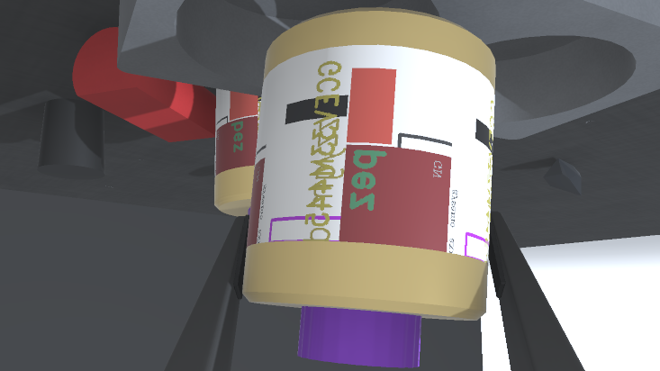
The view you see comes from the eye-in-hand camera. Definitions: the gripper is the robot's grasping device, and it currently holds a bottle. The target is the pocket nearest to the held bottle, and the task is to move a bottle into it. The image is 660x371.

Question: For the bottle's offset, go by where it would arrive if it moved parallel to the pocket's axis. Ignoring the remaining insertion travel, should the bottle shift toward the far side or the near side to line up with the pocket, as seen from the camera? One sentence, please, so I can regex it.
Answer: It should shift toward the near side.
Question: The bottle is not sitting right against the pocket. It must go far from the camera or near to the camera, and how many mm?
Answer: Near to the camera, by 3.2 mm.
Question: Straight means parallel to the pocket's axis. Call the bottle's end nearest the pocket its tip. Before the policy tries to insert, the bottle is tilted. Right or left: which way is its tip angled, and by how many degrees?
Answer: Right, 5 degrees
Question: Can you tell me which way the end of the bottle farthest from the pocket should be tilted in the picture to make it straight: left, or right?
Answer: Right
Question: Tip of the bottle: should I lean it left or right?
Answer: Left.
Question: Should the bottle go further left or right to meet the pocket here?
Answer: left
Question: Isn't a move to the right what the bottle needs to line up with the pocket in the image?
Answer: No
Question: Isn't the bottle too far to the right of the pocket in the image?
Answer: Yes
